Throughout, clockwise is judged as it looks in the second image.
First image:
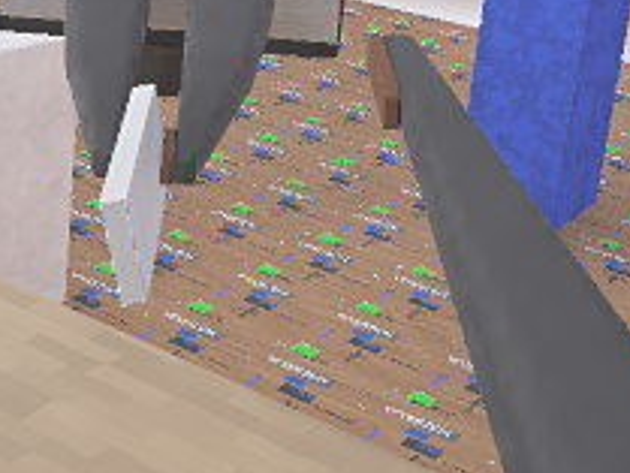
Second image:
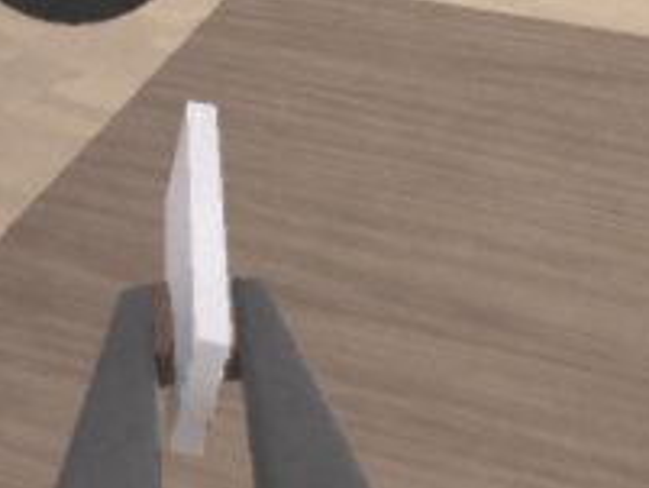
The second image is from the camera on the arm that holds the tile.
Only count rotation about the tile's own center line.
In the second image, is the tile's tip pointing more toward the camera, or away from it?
away

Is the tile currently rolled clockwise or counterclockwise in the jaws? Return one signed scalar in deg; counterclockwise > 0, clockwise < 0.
-14.7

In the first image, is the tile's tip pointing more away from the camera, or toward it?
toward
